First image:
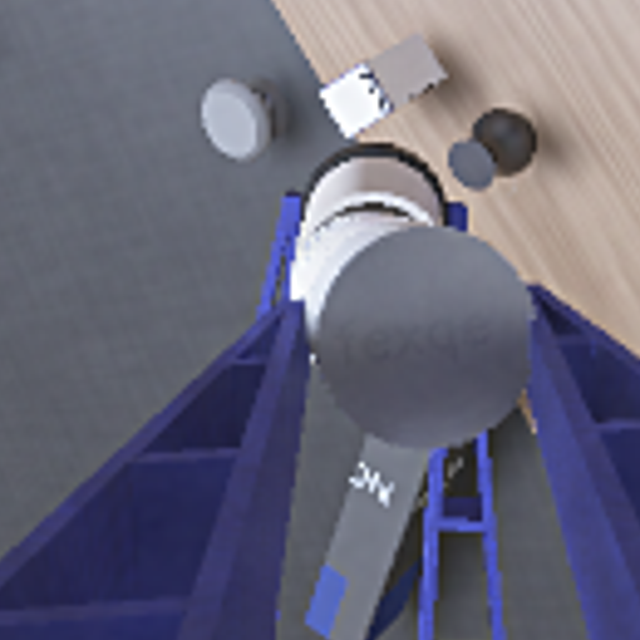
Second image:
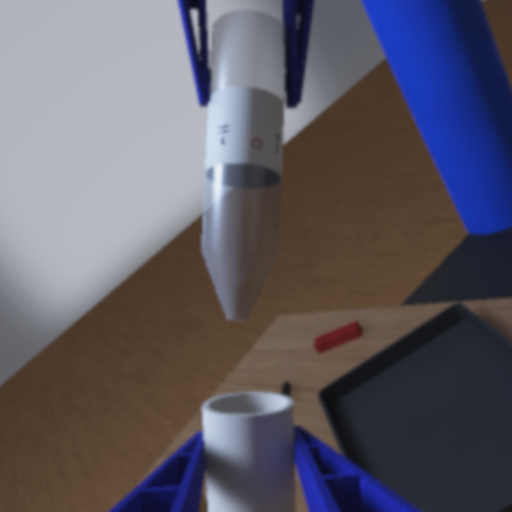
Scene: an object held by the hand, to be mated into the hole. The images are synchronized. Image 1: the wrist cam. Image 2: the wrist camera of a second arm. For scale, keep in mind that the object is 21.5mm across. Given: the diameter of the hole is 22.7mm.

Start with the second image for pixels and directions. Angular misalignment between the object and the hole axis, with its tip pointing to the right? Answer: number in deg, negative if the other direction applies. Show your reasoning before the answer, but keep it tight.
Tip at [236, 320]
50 mm back along its center line: [245, 145]
If it were straight, that would be at [228, 135]
The difference has a component of 16.5 px to the right
At about 3.62 px/mm, that's 16.5 / 3.62 = 4.6 mm
Its back end leans asin(4.6 / 50) = 5° that way, so its tip points to the left
Answer: -5

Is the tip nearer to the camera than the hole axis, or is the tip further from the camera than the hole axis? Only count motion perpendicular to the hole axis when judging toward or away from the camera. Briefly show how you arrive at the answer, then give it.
The second image: tip at [236, 320], hole at [247, 403]
The first image: tip at [357, 281], hole at [371, 269]
Let g be the gap along the axis, d the offset away from the second image's camera, and s the offset to the right in the second image
s ≈ -2.1 mm
In the second image it looks 23.4 mm out along the axis: 0.97 g + 0.26 d = 23.4
In the first image it looks 1.8 mm out along the axis: 0.23 g - 0.97 d + 0.02 s = 1.8
Solving: g = 23.2 mm, d = 3.6 mm
Answer: Further

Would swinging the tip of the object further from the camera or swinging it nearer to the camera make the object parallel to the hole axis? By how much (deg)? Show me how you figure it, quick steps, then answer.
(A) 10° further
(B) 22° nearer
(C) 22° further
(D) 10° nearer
If it were straight, the object would be seen about 84° from end-on
It's seen about 94° from end-on
Its back end leans 94 - 84 = 10° further from the camera, so its tip points nearer to the camera
Answer: A
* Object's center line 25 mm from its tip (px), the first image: [373, 293]
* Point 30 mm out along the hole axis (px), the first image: [369, 317]
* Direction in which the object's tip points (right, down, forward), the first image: [-0.17, 0.05, 0.98]
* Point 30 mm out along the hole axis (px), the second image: [243, 297]
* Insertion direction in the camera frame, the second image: [0.03, 0.98, 0.17]
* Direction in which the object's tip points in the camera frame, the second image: [-0.05, 1.00, -0.01]
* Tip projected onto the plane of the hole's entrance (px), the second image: [240, 400]
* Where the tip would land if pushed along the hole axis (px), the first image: [360, 247]

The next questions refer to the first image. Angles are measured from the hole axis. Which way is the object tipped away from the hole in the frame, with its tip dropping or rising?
dropping
